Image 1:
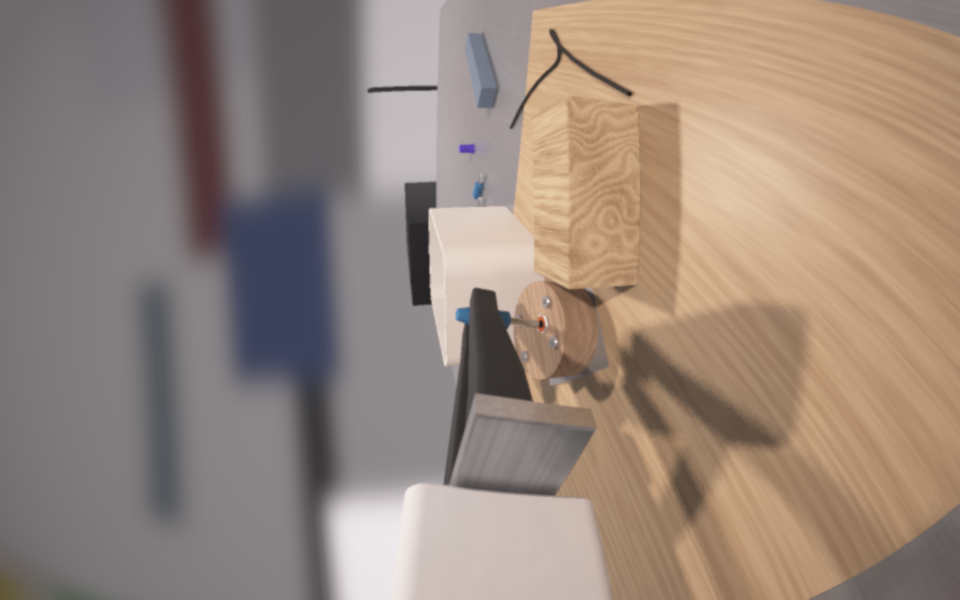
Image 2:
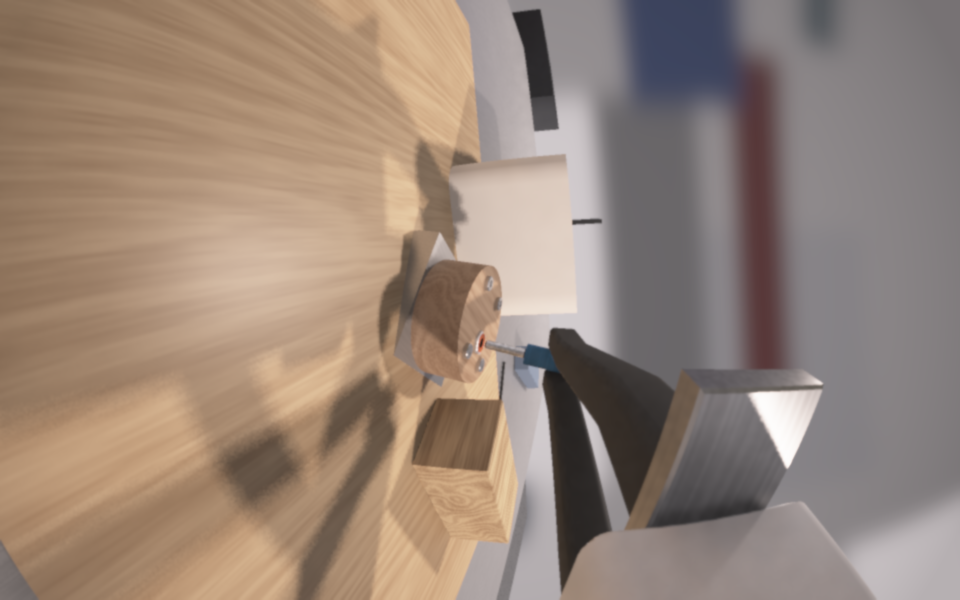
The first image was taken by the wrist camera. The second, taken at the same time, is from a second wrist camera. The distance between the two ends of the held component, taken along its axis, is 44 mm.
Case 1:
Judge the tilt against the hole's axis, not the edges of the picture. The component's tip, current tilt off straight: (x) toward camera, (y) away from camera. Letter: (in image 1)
x

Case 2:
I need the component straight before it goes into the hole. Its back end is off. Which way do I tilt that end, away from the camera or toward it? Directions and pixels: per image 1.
Toward the camera.

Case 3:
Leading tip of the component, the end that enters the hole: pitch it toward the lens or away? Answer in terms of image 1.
Away

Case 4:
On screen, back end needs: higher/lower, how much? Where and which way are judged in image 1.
Lower, 7°
